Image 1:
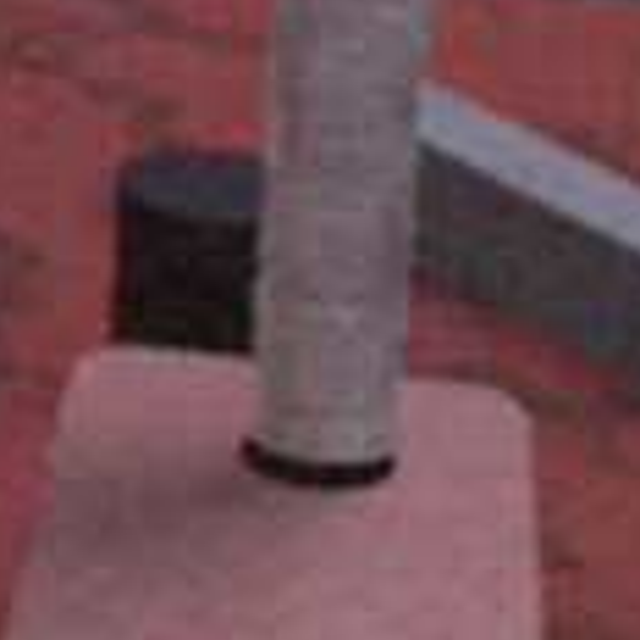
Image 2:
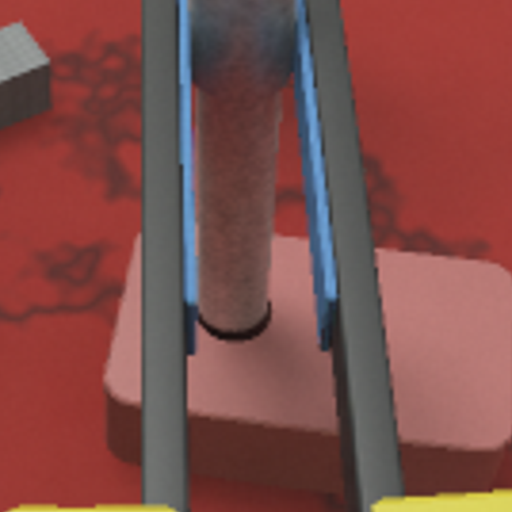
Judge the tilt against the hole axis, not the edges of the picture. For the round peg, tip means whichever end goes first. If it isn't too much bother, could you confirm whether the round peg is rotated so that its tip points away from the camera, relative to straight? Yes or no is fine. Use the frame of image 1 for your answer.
No

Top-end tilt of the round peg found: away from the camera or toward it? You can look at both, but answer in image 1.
The top end is tilted 2.2° away from the camera.
